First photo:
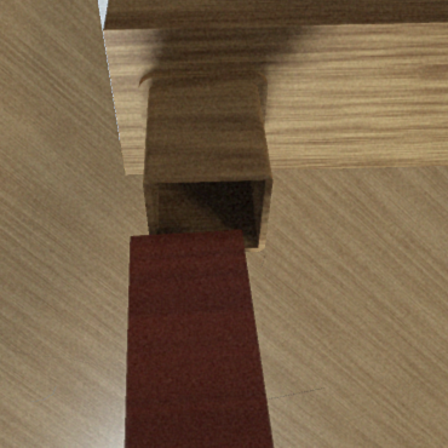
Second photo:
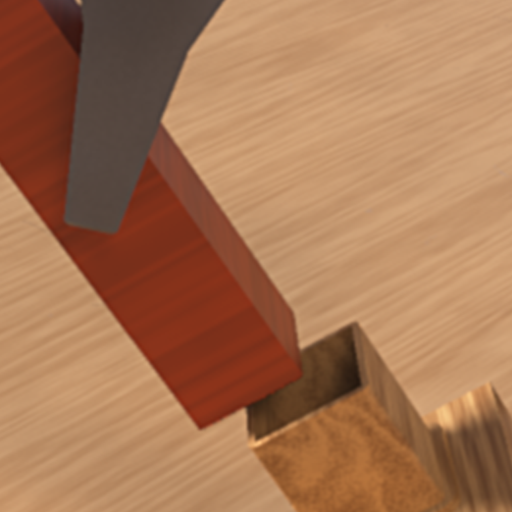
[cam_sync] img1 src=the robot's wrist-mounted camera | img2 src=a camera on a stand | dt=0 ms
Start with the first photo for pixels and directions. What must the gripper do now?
Tilt the held insert's tail end 2° left, pivoting on its tip. Shift the held insert 4.1 mm right and 7.8 mm toward the camera. Then slide it straight in.
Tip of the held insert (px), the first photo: (187, 262)
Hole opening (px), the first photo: (208, 217)
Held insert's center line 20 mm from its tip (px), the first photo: (193, 364)
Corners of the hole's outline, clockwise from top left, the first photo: (150, 183), (265, 180), (258, 247), (157, 251)
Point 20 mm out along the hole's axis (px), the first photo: (212, 316)
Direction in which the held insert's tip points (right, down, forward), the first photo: [-0.07, -0.71, 0.70]
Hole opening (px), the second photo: (304, 383)
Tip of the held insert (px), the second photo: (249, 373)
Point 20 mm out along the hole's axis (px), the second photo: (241, 292)
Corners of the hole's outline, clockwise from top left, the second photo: (250, 380), (351, 325), (362, 386), (255, 442)
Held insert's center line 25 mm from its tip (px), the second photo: (169, 262)
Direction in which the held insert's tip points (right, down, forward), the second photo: [0.52, 0.74, 0.43]
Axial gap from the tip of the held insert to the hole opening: 4.3 mm
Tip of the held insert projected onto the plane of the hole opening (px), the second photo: (263, 392)
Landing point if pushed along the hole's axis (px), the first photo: (187, 243)

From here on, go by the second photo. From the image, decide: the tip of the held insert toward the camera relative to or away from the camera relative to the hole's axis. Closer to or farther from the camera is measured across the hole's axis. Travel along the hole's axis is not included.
Away

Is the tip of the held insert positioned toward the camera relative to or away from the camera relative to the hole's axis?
Away
